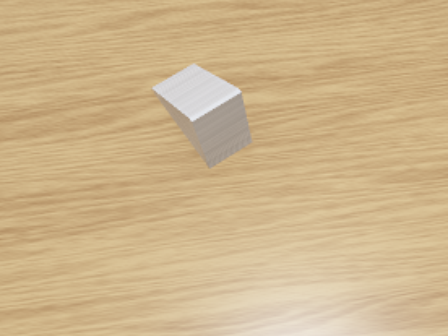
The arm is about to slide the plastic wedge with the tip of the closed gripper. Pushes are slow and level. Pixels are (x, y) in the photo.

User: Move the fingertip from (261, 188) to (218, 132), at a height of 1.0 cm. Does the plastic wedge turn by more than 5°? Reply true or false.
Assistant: false
